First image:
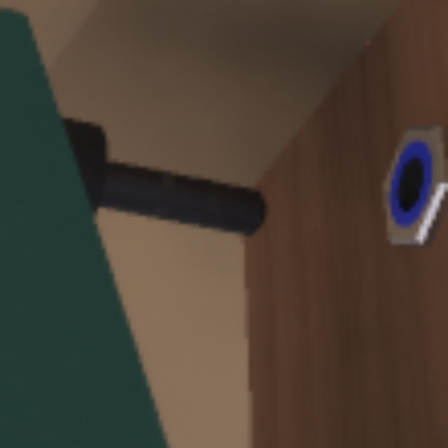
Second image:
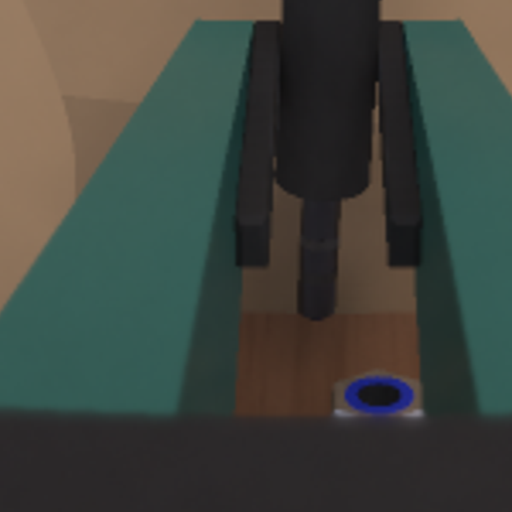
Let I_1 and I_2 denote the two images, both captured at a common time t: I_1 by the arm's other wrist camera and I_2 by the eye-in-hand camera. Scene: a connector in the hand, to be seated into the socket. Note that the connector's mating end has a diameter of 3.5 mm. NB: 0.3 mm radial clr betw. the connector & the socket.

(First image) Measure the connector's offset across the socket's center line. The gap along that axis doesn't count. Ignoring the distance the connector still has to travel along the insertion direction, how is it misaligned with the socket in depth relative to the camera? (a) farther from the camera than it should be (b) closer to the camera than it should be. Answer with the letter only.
a
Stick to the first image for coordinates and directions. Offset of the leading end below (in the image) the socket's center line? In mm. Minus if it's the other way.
4.4
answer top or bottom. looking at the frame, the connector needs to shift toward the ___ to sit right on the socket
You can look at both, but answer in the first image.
top
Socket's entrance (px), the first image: (410, 183)
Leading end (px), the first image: (258, 213)
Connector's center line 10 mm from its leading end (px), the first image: (136, 190)
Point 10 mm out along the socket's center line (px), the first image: (290, 159)
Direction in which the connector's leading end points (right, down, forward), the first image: [0.96, 0.19, 0.22]
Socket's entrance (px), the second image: (379, 395)
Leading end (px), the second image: (315, 313)
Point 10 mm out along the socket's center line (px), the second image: (380, 305)
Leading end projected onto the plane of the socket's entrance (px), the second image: (315, 402)
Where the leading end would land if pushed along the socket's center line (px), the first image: (375, 236)
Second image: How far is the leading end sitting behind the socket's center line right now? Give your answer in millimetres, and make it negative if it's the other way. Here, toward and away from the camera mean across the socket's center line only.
-1.3
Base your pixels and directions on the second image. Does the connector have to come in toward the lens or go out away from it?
out
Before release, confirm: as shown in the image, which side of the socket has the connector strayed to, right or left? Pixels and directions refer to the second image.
Left
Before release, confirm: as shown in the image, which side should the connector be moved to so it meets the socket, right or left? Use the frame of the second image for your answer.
Right
